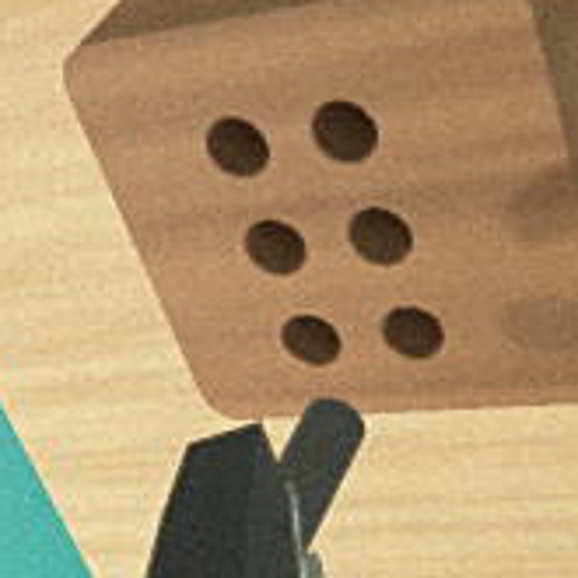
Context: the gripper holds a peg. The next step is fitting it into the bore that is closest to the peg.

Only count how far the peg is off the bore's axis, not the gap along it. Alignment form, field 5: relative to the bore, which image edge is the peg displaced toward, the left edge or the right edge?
Left edge
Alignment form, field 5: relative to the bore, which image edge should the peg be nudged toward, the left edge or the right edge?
Right edge
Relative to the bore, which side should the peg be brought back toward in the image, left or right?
Right
